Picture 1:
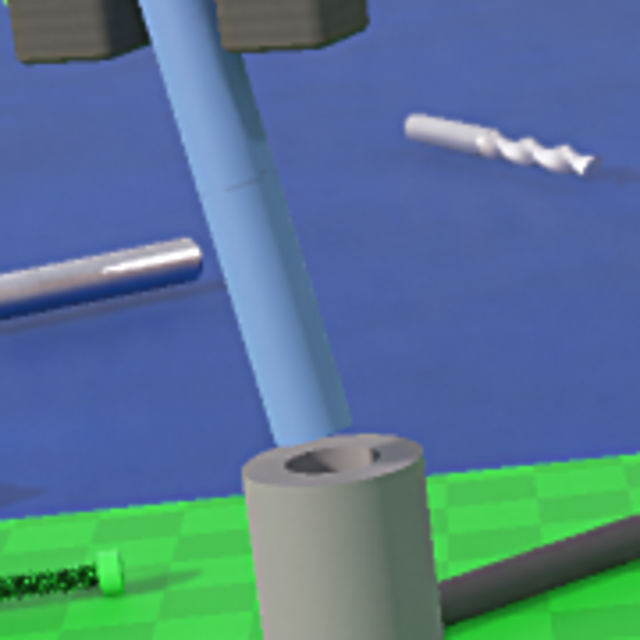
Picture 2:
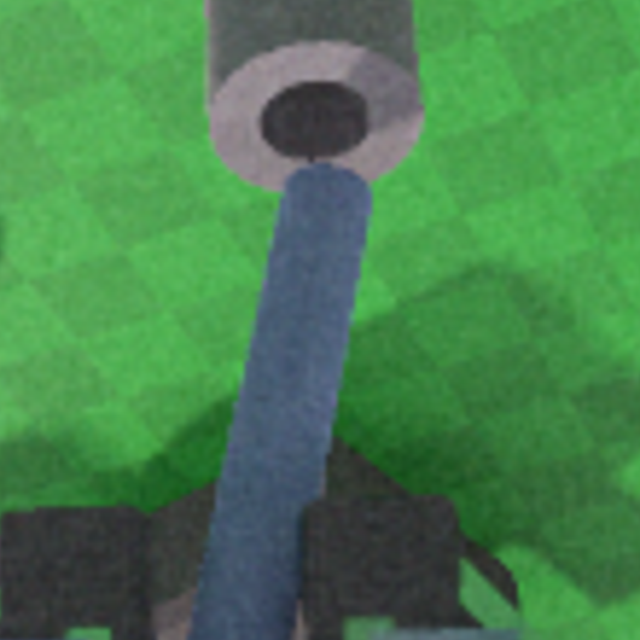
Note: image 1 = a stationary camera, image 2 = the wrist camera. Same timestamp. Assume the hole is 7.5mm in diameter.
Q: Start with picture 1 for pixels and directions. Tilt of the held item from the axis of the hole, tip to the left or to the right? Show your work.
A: Tip at (314, 433)
30 mm back along its center line: (197, 51)
If it were straight, that would be at (266, 39)
The difference has a component of 70.2 px to the left
At about 13.51 px/mm, that's 70.2 / 13.51 = 5.2 mm
Its rear end leans asin(5.2 / 30) = 10° that way, so its tip points to the right
=> right

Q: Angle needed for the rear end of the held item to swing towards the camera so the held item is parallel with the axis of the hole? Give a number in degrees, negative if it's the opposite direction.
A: 5

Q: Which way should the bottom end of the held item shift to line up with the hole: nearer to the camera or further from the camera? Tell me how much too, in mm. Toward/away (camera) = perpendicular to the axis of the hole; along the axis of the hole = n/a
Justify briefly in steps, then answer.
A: Picture 1: tip at (314, 433), hole at (332, 460)
Picture 2: tip at (327, 195), hole at (315, 121)
Let g be the gap along the axis, d the offset away from picture 1's camera, and s the offset to the right in picture 1
s ≈ -1.1 mm
In picture 1 it looks 2.2 mm out along the axis: 0.97 g + 0.26 d = 2.2
In picture 2 it looks 5.0 mm out along the axis: 0.71 g - 0.65 d - 0.29 s = 5.0
Solving: g = 3.2 mm, d = -3.7 mm
=> further, 3.7 mm
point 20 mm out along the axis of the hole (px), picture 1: (302, 207)
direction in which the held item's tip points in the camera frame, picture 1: [0.29, 0.92, 0.26]
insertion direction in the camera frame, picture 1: [0.12, 0.93, 0.35]
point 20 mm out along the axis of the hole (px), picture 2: (331, 353)
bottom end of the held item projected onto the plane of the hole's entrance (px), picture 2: (325, 160)
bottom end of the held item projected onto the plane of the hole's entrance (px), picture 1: (319, 474)
